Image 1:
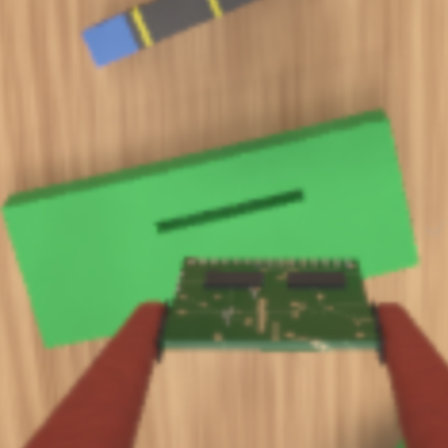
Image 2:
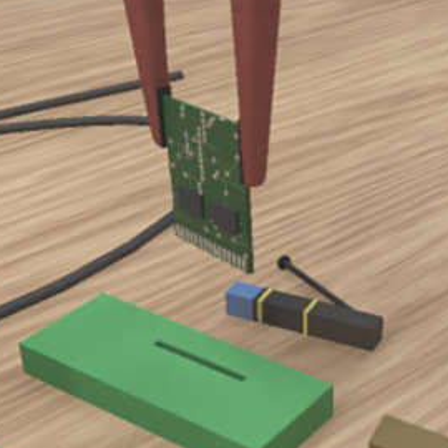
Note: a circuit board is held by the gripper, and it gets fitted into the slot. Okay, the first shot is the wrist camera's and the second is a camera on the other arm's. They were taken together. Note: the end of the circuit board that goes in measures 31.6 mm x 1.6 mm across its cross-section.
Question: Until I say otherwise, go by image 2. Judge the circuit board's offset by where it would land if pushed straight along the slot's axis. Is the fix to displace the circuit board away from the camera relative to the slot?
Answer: Yes

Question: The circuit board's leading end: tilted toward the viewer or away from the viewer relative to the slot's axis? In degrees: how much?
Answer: Toward, 3°

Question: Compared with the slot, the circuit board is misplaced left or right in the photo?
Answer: Right

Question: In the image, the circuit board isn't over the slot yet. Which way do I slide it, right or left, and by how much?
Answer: Left, 5.8 mm

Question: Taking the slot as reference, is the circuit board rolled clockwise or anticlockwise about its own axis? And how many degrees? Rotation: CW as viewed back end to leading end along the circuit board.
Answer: Clockwise, 14°

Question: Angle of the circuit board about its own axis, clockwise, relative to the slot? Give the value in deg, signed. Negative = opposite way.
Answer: 14
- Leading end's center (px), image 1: (270, 262)
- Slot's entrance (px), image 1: (229, 211)
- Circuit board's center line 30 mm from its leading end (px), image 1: (270, 325)
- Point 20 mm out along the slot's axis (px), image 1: (230, 243)
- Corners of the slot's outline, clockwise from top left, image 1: (154, 223), (301, 189), (304, 200), (157, 233)
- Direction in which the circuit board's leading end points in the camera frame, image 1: [0.00, -0.08, 1.00]
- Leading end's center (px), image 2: (213, 254)
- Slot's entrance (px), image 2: (199, 359)
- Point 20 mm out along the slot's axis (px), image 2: (194, 299)
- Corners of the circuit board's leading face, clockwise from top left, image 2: (175, 236), (180, 234), (254, 273), (249, 275)
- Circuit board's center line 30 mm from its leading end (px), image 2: (205, 143)
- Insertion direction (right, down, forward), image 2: [-0.02, 0.81, 0.59]
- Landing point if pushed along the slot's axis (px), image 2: (220, 367)
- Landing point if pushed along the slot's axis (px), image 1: (262, 202)
